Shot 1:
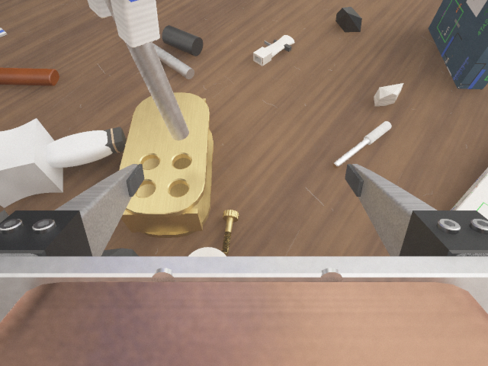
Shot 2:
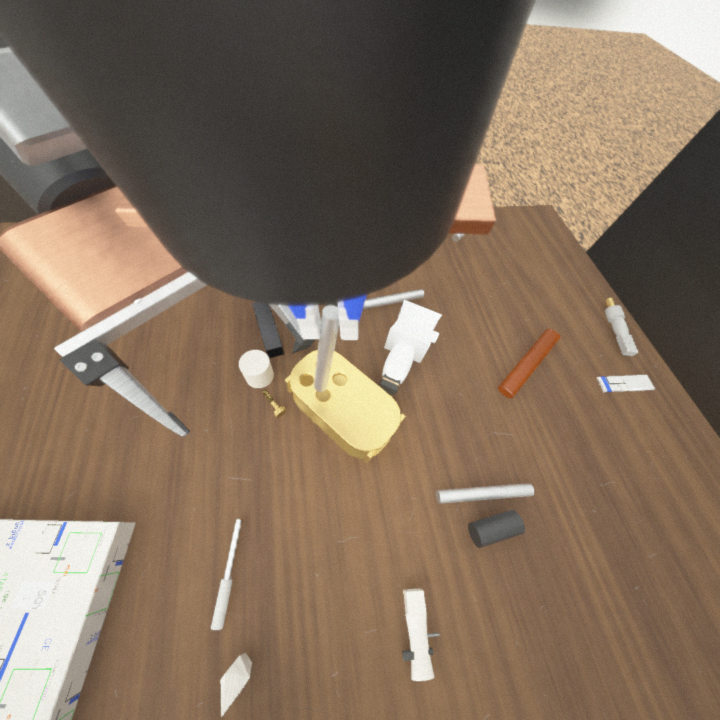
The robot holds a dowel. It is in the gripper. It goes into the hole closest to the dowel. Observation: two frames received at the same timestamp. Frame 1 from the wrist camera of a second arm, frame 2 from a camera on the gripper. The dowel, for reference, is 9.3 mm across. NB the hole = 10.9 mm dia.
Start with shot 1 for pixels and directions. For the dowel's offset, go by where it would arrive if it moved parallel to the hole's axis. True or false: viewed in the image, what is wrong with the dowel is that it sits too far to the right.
True
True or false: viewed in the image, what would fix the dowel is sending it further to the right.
False
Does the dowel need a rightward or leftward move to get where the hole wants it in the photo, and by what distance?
Leftward, 3.2 mm
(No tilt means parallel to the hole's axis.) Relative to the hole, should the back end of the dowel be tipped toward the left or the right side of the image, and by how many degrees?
Toward the right side, 7 degrees
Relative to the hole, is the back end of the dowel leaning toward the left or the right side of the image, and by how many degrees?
Toward the left side, 7 degrees
